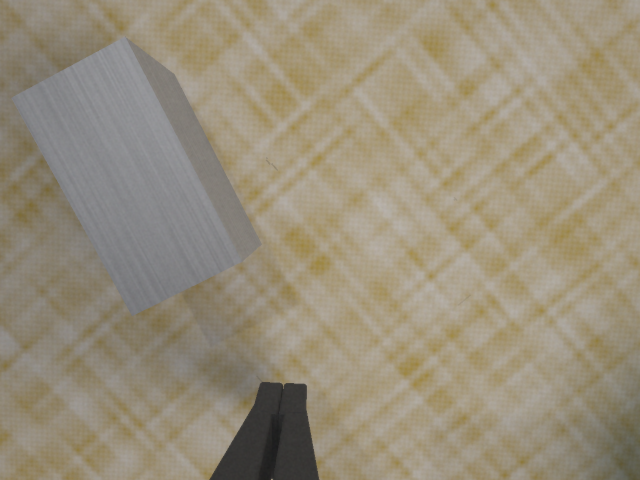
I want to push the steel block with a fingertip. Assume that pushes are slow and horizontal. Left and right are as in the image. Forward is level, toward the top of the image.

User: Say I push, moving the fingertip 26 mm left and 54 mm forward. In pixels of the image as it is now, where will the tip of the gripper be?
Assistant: [191, 236]

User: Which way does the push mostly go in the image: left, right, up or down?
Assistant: up

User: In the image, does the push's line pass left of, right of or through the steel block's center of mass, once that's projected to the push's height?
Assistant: Through it

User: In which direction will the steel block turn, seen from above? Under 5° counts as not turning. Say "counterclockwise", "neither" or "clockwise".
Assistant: neither

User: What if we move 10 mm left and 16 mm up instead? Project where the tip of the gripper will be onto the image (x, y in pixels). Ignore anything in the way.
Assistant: [240, 442]

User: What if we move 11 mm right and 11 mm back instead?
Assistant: [318, 448]

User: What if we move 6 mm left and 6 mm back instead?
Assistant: [264, 431]

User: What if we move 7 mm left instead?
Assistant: [258, 413]
